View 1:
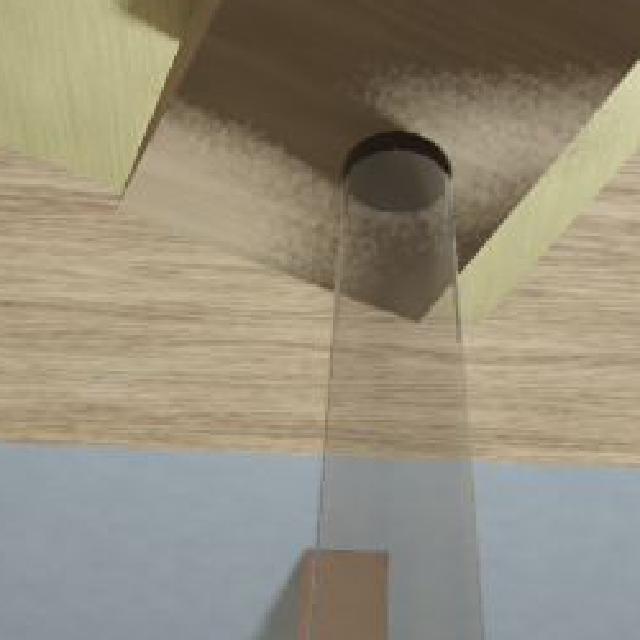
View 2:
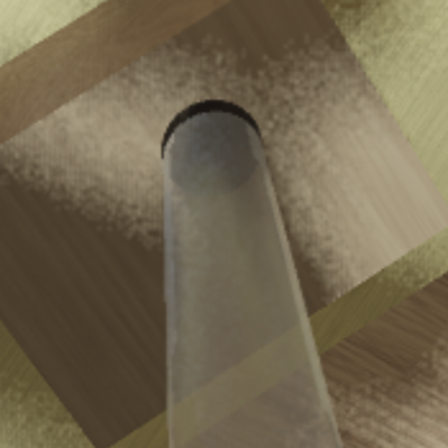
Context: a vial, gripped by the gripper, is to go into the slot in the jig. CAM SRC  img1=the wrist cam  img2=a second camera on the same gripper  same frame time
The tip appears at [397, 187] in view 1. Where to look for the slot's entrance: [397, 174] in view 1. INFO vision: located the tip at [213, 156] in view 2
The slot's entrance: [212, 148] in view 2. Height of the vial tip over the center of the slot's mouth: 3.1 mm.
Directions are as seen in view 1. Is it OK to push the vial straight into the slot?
Yes. It's lined up and straight, so guide it straight in.
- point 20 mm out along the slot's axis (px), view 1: [397, 274]
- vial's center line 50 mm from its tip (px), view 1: [396, 525]
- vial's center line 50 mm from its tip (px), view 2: [245, 382]
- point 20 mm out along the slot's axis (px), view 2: [221, 213]
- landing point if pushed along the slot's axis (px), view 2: [212, 148]
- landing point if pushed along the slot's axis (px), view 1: [397, 174]
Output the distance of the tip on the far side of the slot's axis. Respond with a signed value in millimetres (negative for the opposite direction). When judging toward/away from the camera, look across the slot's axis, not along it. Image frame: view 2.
0.0
